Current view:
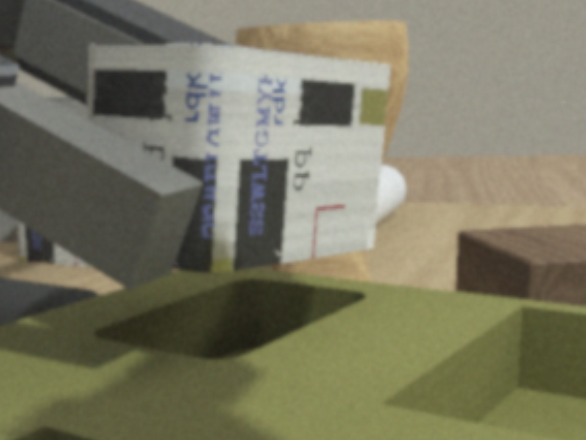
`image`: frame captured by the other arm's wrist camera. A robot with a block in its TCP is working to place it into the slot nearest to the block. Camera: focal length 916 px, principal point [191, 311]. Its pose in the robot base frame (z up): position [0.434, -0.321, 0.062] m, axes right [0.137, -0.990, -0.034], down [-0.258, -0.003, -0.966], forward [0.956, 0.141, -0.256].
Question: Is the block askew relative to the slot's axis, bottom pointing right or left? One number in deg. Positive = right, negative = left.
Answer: -5

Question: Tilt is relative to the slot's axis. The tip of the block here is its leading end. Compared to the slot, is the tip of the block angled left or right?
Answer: Left.

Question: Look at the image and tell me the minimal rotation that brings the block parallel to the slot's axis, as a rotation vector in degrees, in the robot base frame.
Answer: [-4, -2, 0]

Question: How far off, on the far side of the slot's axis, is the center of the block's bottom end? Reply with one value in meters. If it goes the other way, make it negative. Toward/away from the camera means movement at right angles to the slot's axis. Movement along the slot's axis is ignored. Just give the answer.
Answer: -0.0051

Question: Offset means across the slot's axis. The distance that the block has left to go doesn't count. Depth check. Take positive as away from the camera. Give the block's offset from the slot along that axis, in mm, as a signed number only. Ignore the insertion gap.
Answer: -5.1

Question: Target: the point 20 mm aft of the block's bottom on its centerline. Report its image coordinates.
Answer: [243, 125]

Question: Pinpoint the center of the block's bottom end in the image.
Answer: [236, 247]

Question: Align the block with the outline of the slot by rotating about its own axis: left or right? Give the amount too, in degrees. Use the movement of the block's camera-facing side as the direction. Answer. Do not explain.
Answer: 5 deg right

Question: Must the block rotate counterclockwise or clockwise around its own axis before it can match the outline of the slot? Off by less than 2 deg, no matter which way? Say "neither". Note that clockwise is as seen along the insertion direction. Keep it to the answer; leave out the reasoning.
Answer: Counterclockwise

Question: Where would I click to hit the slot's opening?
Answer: [237, 312]

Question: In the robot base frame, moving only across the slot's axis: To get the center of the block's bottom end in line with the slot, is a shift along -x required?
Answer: No

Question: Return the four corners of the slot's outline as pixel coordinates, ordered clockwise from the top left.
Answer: [80, 334], [245, 276], [376, 293], [227, 363]

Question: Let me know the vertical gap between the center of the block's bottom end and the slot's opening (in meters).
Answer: 0.0128

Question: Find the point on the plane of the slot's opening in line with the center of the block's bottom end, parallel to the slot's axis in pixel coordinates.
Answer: [238, 320]

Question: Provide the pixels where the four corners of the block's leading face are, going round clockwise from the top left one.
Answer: [72, 247], [256, 226], [383, 246], [207, 276]

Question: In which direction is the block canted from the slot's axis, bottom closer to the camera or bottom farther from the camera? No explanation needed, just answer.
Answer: Closer

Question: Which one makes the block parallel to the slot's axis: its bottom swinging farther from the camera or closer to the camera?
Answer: Farther

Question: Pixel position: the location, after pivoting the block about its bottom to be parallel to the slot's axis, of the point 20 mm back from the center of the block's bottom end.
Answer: [233, 125]

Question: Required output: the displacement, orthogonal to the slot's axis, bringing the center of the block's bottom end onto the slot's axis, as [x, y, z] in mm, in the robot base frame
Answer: [5.1, 0.5, 0.0]

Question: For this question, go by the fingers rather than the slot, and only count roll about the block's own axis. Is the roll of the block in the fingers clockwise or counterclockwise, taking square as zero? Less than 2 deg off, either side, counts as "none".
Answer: Clockwise
